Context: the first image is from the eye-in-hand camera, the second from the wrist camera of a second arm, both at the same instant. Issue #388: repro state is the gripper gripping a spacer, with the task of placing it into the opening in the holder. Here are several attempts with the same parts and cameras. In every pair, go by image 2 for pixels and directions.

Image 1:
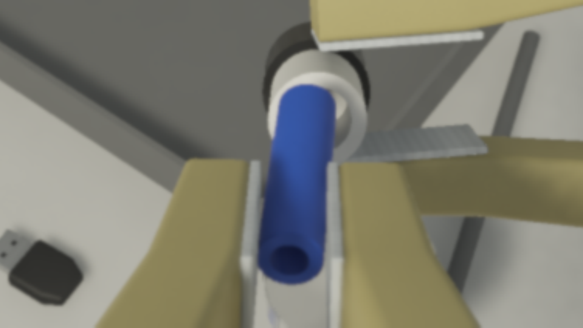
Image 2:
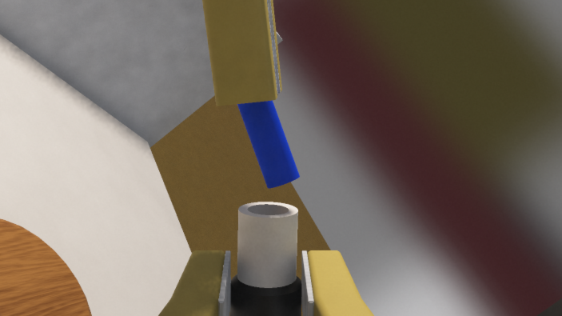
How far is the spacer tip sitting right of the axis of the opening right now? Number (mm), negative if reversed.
3.5

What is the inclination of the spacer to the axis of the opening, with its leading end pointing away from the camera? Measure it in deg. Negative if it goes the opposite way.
-5
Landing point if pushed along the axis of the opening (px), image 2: (283, 208)

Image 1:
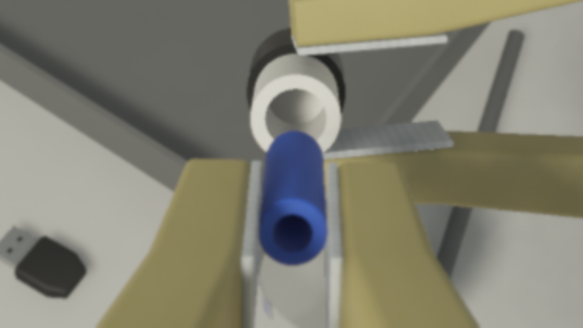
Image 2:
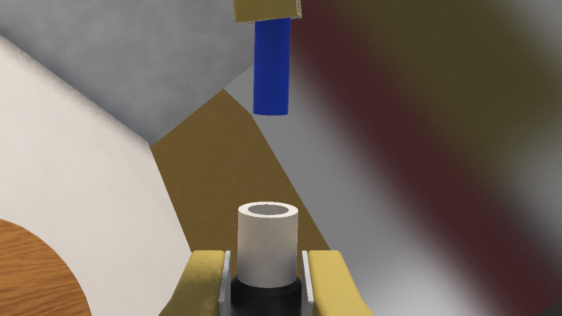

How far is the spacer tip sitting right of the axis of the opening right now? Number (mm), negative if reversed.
0.0

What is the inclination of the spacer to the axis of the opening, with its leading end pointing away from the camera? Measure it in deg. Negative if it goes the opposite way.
0
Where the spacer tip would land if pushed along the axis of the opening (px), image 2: (268, 209)

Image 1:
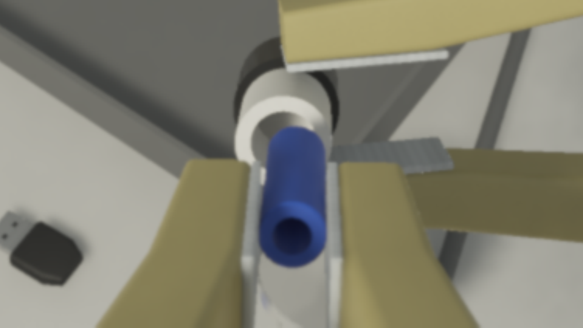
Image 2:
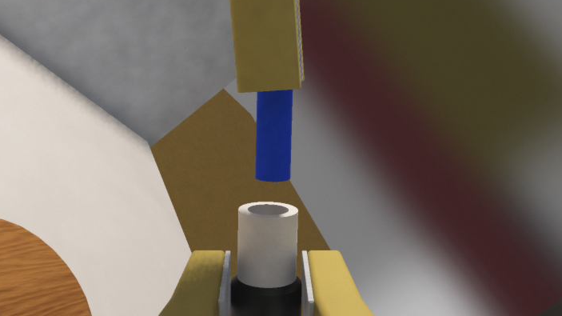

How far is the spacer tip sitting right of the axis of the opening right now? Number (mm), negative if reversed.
0.9

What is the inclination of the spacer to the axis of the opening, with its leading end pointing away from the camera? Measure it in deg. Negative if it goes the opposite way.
0
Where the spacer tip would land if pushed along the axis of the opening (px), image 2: (271, 211)

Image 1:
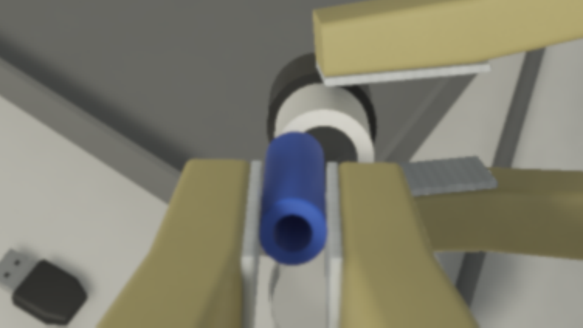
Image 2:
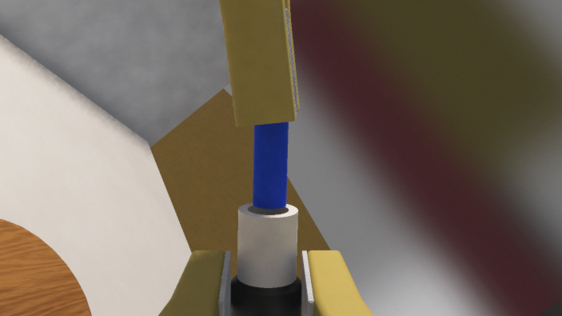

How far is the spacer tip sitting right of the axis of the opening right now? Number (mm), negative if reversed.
0.3

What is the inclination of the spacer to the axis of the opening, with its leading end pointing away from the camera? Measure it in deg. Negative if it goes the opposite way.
0
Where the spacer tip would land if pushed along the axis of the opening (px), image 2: (269, 205)

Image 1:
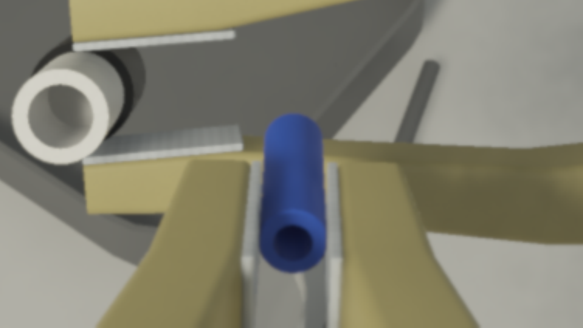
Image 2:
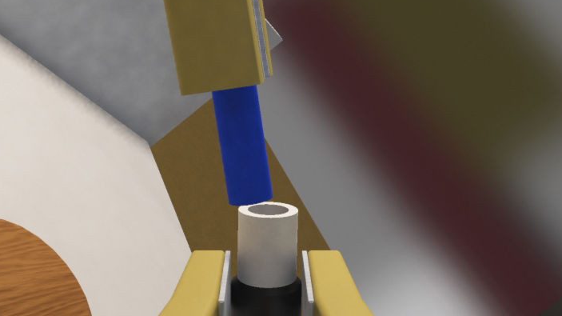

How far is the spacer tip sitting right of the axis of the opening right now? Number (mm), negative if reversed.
-3.7

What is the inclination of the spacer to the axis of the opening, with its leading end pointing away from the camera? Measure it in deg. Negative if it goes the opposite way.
0
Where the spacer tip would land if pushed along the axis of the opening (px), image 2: (249, 258)
